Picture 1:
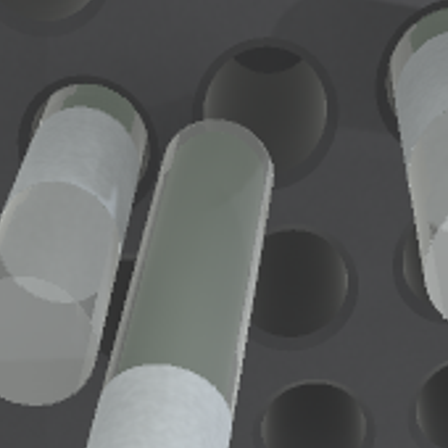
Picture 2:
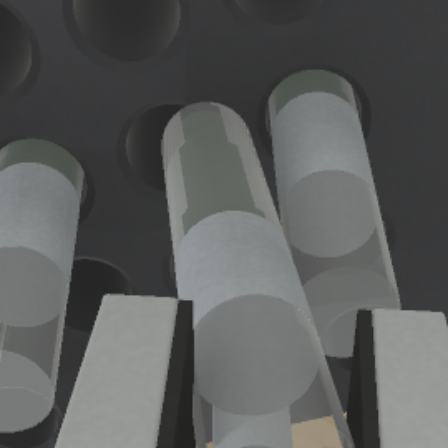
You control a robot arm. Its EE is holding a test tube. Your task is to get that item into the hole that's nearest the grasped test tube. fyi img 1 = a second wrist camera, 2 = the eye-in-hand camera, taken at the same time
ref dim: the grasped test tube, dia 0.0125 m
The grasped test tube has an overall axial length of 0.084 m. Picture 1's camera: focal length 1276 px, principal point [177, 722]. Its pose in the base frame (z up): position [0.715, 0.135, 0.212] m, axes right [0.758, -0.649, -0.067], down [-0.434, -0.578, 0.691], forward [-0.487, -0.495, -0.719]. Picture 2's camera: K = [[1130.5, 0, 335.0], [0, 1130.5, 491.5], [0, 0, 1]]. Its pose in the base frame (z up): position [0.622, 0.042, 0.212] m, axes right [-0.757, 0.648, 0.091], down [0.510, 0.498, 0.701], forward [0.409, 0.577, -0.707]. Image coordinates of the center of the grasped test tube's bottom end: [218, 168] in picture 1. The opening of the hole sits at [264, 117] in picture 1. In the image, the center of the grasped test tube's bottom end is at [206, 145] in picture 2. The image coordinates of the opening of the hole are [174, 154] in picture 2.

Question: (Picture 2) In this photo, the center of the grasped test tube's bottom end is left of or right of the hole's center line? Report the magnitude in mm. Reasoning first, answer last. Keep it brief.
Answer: Tip at [206, 145], hole at [174, 154]
Gap along the axis ≈ 5.3 mm
Pushed straight in, it lands at [206, 127]
Its miss has a component of 32.0 px right
Scale that way ≈ 7.08 px/mm
Offset = 32.0 / 7.08 = 4.5 mm
Answer: right, 4.5 mm
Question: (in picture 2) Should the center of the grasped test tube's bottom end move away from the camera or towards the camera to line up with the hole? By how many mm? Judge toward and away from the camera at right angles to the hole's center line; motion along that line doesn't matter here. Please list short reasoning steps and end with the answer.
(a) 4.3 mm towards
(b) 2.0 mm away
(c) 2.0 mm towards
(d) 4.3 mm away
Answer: Picture 2: tip at [206, 145], hole at [174, 154]
Picture 1: tip at [218, 168], hole at [264, 117]
Let g be the gap along the axis, d the offset away from picture 2's camera, and s the offset to the right in picture 2
s ≈ 4.5 mm
In picture 2 it looks -1.4 mm out along the axis: 0.47 g + 0.88 d - 0.02 s = -1.4
In picture 1 it looks 5.4 mm out along the axis: 0.32 g - 0.95 d - 0.08 s = 5.4
Solving: g = 5.3 mm, d = -4.3 mm
Answer: d
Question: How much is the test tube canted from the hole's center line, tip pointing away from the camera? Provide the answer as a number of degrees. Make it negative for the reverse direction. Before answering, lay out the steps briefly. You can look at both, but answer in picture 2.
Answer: If it were straight, the test tube would be seen about 28° from end-on
It's seen about 18° from end-on
Its back end leans 28 - 18 = 10° towards the camera, so its tip points away from the camera
Answer: +10
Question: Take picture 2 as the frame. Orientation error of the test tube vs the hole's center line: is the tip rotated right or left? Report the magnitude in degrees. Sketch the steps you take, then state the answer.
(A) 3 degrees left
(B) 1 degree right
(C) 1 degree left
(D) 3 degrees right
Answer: Tip at [206, 145]
50 mm back along its center line: [240, 297]
If it were straight, that would be at [211, 372]
The difference has a component of 27.2 px right
At about 9.6 px/mm, that's 27.2 / 9.6 = 2.8 mm
Its back end leans asin(2.8 / 50) = 3° that way, so its tip points left
Answer: A
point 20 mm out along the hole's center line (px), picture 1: [261, 186]
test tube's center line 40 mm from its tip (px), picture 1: [167, 403]
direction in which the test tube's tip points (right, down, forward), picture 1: [0.14, -0.80, 0.58]
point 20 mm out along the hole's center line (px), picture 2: [172, 229]
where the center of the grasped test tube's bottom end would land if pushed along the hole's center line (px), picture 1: [220, 151]
